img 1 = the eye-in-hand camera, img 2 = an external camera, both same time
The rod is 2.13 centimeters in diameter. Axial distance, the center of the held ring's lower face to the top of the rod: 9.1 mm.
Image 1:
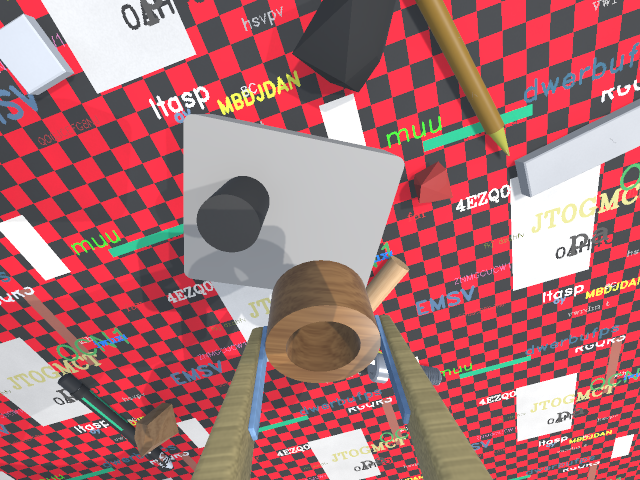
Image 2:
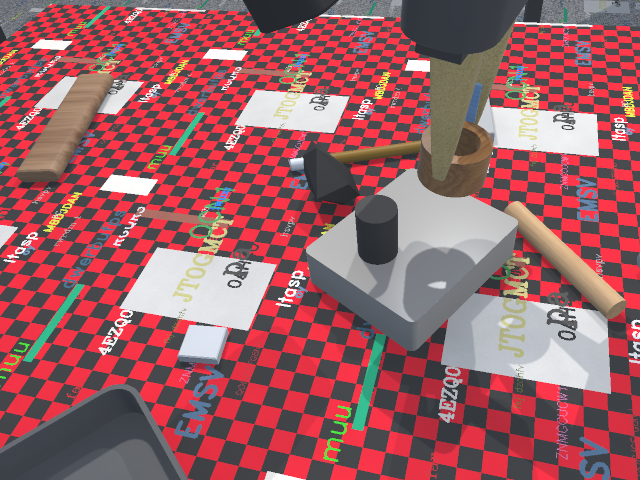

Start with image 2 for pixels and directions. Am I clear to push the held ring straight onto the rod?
Not yet. Tilt the held ring's rear end 5° left and 2° to the far side, pivoting on its leading end. Shift the held ring 36.5 mm left and 15.5 mm to the near side. Then slide it straight on.
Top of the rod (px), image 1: (228, 224)
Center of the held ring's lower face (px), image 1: (319, 298)
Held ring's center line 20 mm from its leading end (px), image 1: (323, 345)
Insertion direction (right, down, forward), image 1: [-0.05, -0.42, 0.91]
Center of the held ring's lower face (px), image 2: (451, 174)
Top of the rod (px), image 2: (376, 208)
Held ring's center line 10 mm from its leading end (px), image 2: (454, 159)
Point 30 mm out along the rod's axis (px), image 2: (374, 160)
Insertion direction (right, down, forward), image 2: [0.09, 0.71, 0.70]
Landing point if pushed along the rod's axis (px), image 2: (450, 188)
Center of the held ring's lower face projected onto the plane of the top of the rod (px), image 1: (318, 284)

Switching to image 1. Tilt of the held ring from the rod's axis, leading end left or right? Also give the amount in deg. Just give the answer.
Left, 2°
